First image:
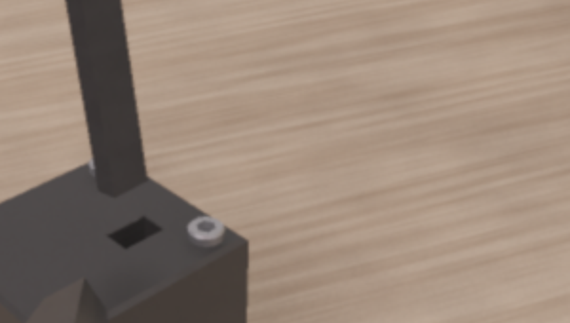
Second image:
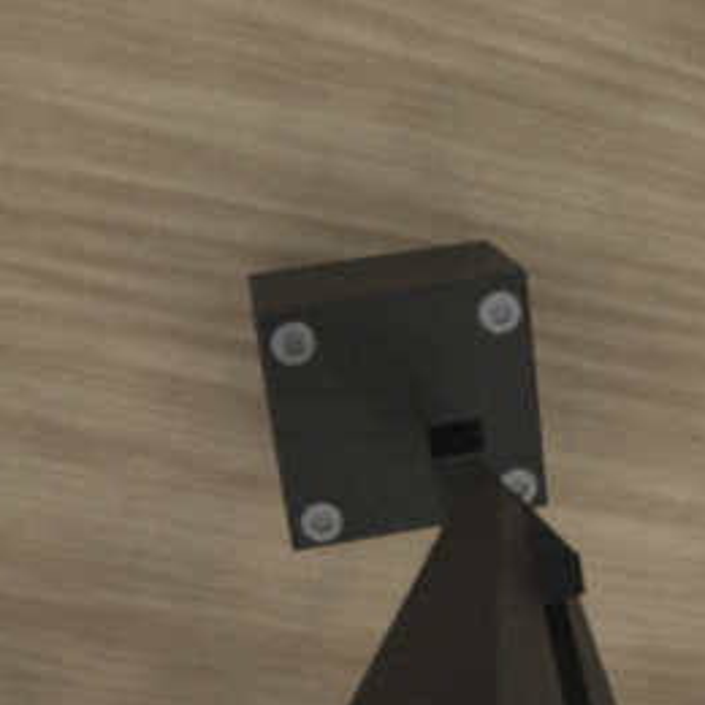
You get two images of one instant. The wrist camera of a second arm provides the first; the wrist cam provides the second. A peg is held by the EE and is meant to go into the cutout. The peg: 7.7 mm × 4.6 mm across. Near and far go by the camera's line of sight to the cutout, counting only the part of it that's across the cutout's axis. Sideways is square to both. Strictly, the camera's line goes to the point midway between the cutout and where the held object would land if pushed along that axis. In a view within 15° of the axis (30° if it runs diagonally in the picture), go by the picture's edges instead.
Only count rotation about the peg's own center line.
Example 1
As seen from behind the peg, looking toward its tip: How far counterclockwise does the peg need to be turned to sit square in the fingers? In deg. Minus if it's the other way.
+24
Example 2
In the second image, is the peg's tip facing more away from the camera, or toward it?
away
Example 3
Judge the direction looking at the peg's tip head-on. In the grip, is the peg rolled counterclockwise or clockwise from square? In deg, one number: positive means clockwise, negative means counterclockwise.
-24
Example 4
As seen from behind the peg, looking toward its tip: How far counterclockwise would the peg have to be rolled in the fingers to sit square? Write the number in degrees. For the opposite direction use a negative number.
+24
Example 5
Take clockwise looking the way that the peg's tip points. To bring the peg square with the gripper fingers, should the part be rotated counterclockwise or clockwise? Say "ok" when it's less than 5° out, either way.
counterclockwise
